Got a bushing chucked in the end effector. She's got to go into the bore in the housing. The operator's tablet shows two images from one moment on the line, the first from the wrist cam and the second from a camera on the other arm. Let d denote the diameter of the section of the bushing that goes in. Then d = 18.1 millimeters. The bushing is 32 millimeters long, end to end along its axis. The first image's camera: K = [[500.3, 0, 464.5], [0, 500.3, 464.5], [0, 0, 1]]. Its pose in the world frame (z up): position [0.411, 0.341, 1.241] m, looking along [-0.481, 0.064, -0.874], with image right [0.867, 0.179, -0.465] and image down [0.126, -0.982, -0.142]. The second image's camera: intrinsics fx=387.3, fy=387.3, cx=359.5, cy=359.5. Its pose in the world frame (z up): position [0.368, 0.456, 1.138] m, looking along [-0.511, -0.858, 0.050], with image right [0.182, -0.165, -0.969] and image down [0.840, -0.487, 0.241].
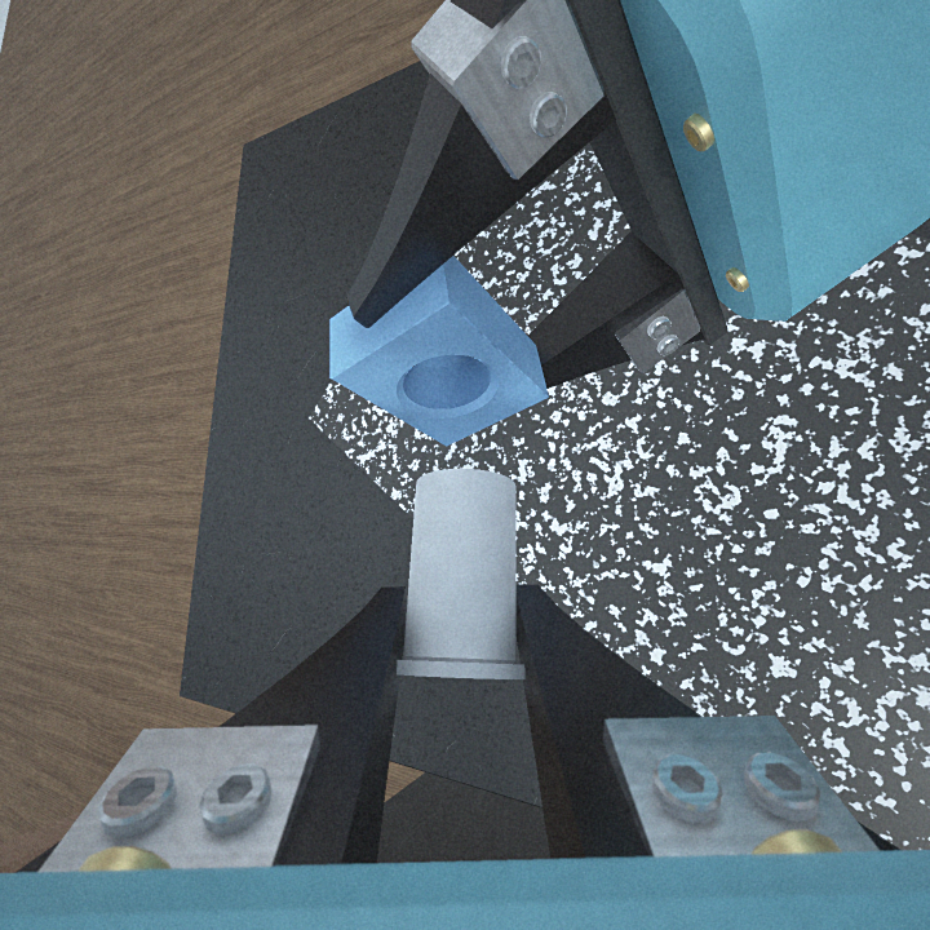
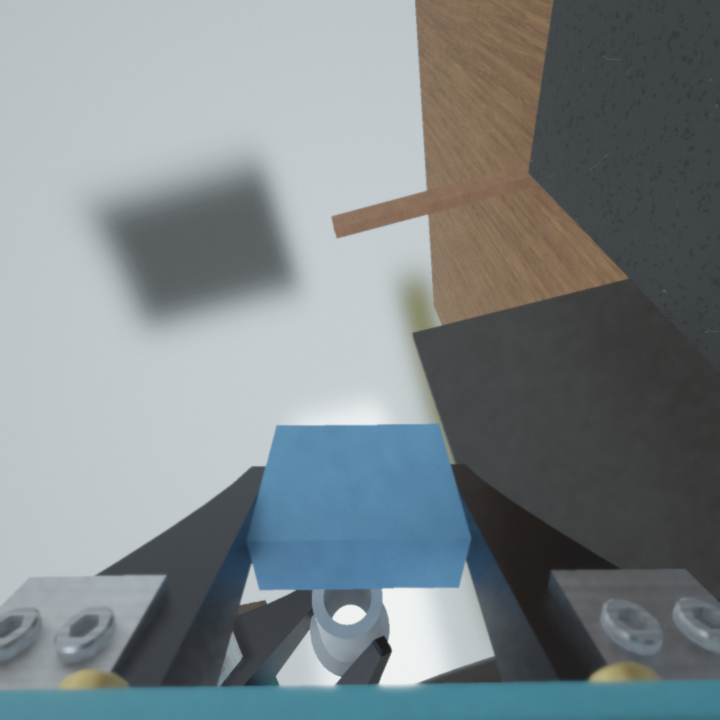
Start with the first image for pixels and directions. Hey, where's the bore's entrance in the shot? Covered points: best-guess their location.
[447, 389]

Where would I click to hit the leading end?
[466, 486]

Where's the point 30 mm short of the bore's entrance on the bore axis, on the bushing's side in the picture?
[465, 519]

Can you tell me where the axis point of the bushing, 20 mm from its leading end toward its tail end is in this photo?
[461, 599]

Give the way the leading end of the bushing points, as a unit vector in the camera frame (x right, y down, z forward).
[0.04, -0.93, 0.37]

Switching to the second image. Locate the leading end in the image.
[347, 595]

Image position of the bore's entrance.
[359, 522]

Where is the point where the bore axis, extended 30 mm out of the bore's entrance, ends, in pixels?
[359, 593]

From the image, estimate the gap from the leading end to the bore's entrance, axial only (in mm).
25.4

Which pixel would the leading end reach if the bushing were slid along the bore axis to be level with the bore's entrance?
[345, 534]

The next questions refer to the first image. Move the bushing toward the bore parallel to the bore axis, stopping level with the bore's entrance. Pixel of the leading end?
[450, 376]

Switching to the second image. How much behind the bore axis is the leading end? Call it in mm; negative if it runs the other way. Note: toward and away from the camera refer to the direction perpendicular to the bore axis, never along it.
-2.9

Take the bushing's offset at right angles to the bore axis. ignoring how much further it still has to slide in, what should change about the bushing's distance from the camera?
make it farther

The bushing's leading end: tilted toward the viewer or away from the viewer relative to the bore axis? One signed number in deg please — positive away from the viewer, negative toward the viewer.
-11

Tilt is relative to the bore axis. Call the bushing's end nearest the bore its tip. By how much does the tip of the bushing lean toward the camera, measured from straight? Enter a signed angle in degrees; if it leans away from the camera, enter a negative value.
11°
